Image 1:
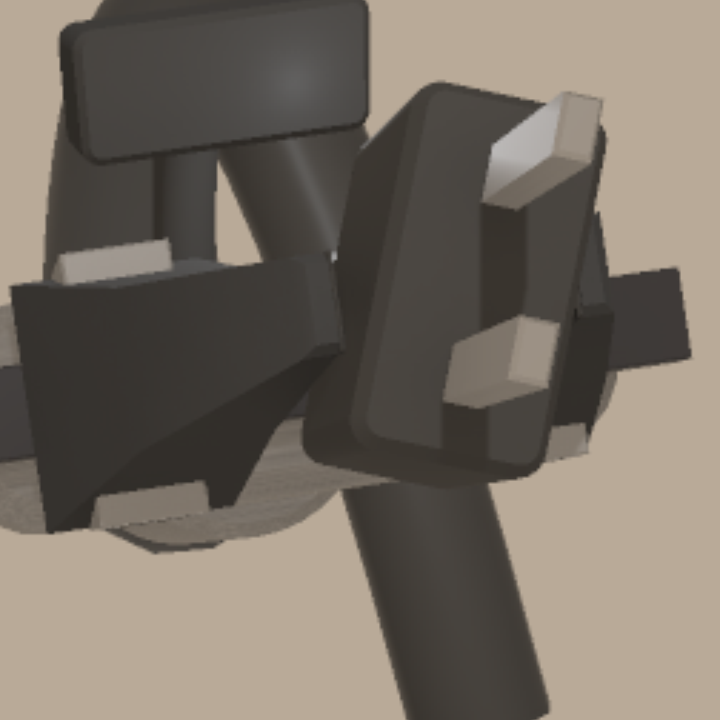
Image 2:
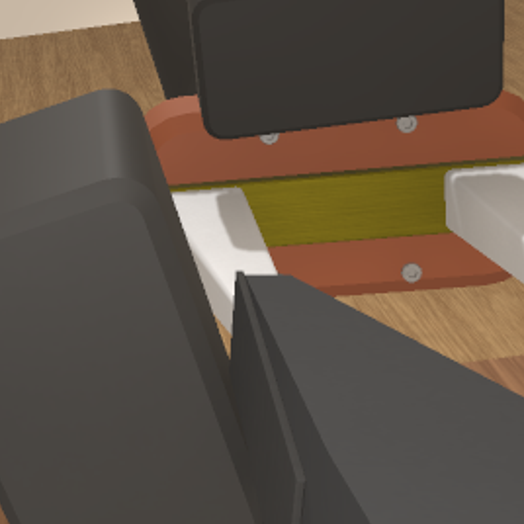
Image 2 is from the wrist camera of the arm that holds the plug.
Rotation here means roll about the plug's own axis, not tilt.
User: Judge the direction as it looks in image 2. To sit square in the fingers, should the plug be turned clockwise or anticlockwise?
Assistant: clockwise

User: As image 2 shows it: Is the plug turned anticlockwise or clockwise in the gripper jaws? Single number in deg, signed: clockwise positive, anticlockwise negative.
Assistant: -20
